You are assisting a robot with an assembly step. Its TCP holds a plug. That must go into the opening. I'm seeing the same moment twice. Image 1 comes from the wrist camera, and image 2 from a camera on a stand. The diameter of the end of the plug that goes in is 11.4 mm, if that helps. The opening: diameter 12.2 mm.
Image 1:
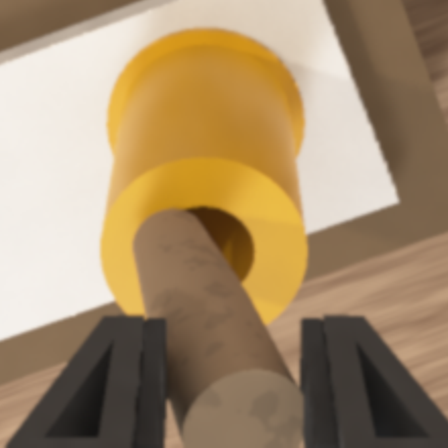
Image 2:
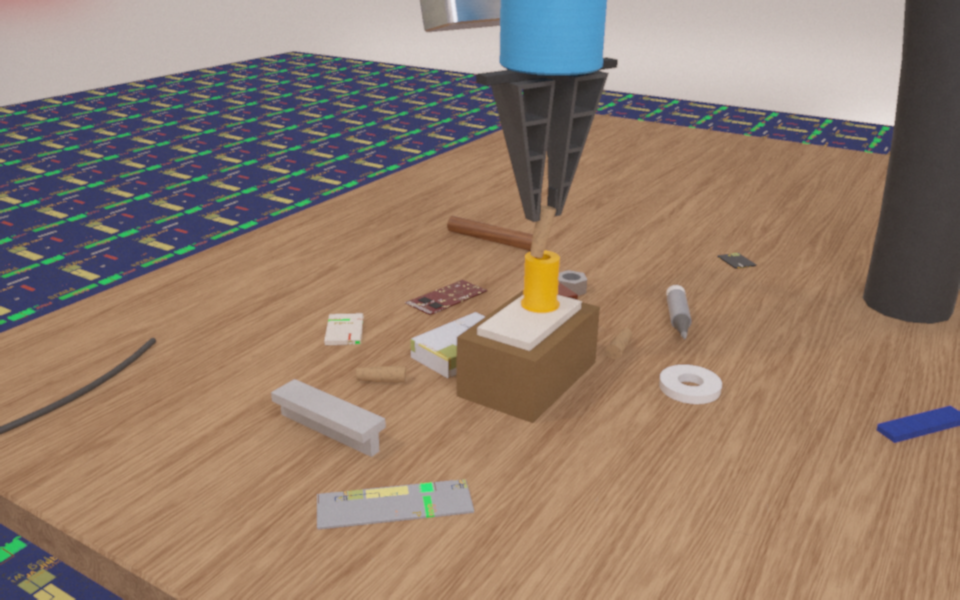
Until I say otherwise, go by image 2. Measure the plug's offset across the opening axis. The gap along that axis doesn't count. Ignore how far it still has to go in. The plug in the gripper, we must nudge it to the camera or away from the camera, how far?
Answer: Away from the camera, 1 mm.
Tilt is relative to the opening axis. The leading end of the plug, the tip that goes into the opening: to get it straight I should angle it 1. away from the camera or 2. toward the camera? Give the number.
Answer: 1
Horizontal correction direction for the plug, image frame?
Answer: right
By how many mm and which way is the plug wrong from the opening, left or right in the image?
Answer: 4 mm left
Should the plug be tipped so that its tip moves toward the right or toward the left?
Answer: Its tip should move toward the right.
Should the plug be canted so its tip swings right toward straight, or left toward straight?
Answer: Right
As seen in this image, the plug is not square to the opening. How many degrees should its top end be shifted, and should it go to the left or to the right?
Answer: 10 degrees, to the left
